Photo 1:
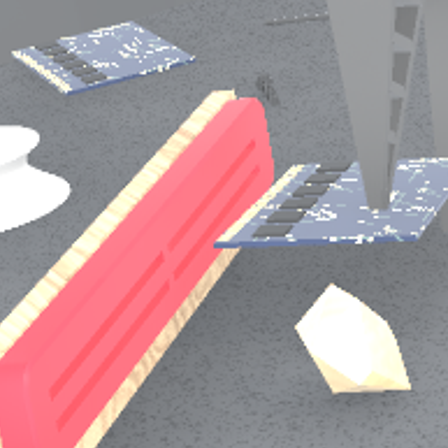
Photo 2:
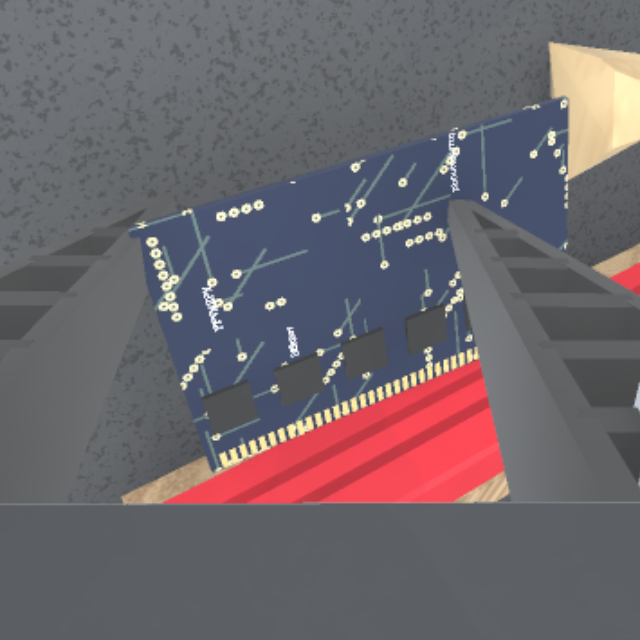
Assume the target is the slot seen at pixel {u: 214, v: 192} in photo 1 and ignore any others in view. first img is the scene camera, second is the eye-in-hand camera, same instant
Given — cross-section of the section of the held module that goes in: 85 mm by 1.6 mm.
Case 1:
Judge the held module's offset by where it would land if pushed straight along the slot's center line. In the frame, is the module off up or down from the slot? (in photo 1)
down

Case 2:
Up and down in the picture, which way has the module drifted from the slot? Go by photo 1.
Down

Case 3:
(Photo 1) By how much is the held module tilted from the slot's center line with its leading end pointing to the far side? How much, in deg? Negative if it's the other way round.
-1

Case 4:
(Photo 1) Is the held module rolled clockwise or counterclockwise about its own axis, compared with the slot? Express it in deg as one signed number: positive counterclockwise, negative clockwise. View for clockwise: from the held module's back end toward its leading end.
-6

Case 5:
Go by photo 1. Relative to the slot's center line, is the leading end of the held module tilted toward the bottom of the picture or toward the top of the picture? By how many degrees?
1 deg up

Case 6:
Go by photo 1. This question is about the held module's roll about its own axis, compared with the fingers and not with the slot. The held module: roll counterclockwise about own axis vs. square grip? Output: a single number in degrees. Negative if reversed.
23
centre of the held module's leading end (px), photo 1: (256, 204)
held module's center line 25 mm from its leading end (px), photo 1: (340, 200)
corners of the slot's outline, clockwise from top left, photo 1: (253, 138), (254, 147), (170, 253), (168, 242)
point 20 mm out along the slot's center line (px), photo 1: (280, 187)
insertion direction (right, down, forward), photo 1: [-0.95, 0.05, 0.32]
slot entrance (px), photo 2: (410, 444)
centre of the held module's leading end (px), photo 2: (402, 389)
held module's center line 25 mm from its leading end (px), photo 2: (389, 295)
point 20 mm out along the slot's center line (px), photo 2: (403, 376)
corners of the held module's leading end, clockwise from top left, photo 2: (220, 463), (553, 322), (558, 325), (221, 469)
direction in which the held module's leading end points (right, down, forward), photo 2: [0.13, 0.87, 0.47]
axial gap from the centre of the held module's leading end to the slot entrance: 12.5 mm
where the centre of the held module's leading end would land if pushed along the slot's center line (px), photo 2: (406, 429)
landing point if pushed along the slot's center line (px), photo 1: (214, 206)

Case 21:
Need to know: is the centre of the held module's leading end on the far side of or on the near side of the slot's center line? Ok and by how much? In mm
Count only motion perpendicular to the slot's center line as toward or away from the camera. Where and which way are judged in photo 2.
4.2 mm to the far side
